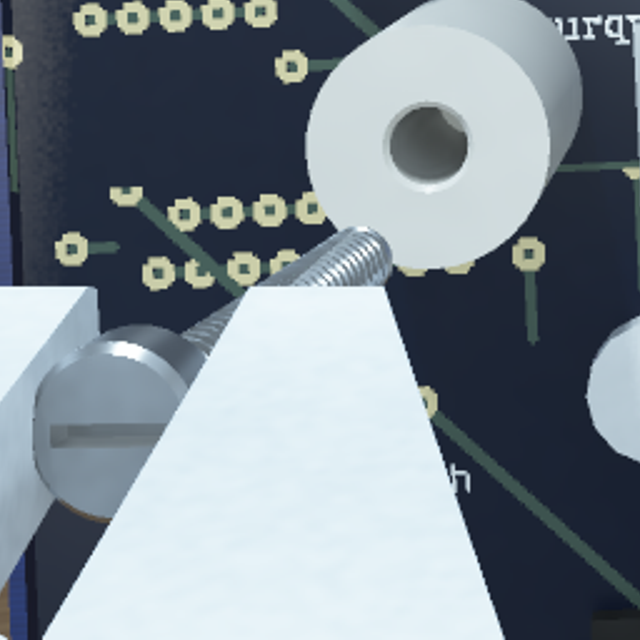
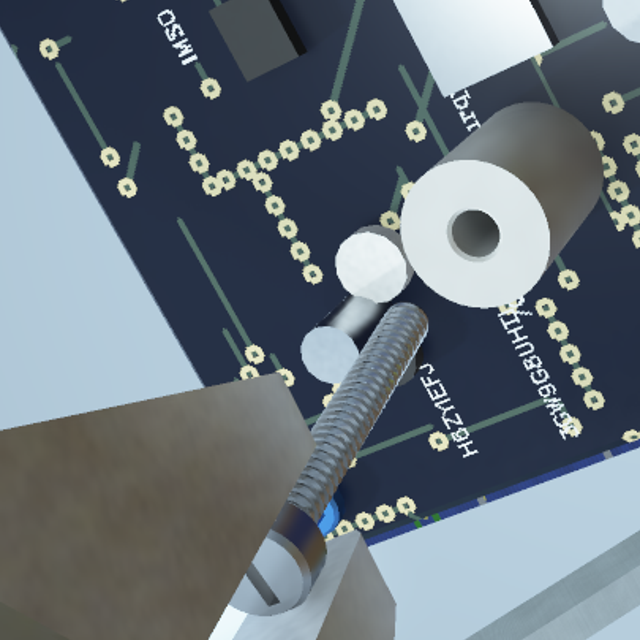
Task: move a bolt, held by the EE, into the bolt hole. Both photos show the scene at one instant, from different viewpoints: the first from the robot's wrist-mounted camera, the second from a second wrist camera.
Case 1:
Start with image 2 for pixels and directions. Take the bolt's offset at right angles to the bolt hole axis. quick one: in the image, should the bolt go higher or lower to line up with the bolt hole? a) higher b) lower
b
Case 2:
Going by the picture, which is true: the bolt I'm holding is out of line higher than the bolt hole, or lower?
higher
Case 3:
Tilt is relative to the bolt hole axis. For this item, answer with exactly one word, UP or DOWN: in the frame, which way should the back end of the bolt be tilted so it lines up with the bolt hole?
UP
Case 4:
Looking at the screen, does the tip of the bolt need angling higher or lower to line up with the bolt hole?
Lower
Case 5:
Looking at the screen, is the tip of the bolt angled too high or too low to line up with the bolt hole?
Too high
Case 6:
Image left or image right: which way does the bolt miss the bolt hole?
Image right
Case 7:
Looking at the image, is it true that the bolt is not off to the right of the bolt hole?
No
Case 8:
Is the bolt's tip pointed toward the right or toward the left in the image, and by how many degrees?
Toward the left, 3°
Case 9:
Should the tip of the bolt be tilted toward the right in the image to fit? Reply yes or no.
yes
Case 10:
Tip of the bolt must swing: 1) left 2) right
2
